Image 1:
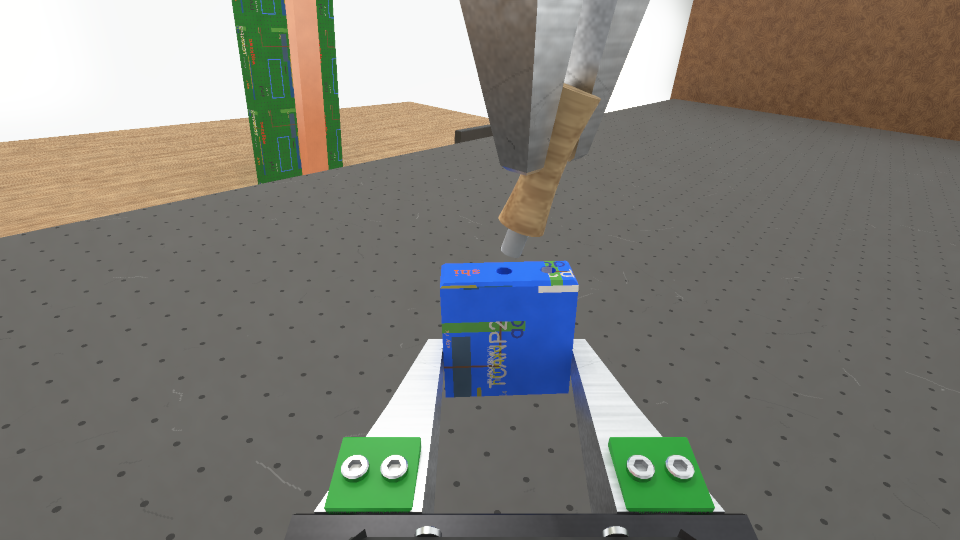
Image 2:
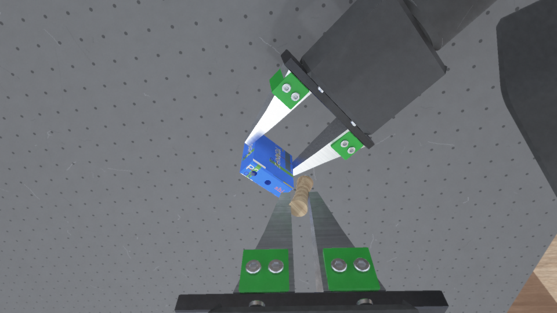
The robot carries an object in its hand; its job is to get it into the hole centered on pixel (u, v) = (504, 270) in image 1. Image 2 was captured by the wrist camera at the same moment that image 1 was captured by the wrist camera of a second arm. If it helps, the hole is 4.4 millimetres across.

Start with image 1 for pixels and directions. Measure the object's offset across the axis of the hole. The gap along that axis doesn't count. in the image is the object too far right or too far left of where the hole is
too far right
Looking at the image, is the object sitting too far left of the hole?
No
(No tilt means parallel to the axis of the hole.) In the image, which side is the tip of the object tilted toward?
Left
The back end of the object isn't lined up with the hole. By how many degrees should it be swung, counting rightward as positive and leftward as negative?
-19°
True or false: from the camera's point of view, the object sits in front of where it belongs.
True
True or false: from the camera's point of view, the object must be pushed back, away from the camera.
True
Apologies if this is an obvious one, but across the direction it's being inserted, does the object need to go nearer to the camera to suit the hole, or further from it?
further
